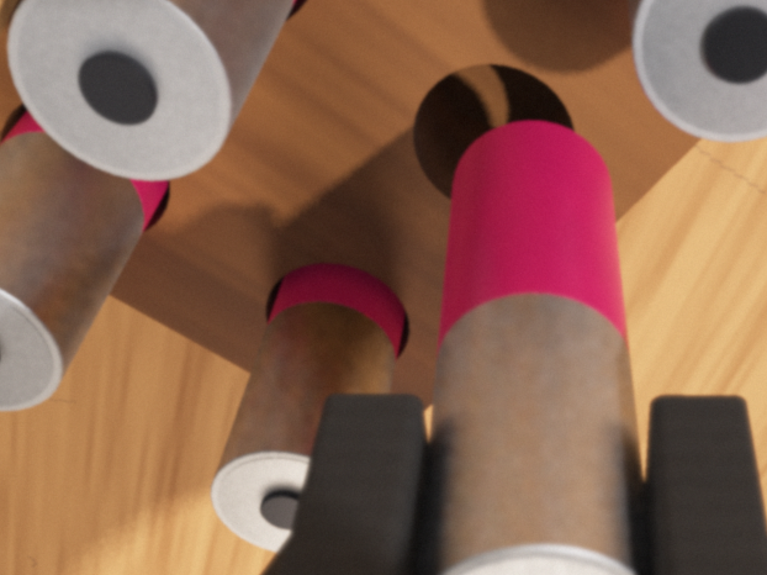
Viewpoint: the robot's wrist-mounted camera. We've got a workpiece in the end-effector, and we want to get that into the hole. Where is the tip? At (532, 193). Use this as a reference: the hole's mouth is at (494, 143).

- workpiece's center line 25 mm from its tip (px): (533, 308)
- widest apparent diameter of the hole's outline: 164 px
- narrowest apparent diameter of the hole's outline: 148 px
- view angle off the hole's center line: 28 degrees
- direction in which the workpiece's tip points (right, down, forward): [-0.05, -0.71, 0.71]
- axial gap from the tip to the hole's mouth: 17.7 mm
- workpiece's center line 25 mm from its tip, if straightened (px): (525, 305)
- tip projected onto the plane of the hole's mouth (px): (536, 129)
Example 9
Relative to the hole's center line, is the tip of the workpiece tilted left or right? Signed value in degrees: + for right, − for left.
-2
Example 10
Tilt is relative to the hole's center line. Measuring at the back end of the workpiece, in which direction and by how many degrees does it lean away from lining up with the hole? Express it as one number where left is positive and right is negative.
-2°
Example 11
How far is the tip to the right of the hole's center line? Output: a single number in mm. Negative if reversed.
5.8
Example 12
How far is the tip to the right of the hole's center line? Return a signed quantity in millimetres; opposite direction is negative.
5.8
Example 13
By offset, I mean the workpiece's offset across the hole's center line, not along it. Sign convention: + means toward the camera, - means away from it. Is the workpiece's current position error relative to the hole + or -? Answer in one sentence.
The error is +.
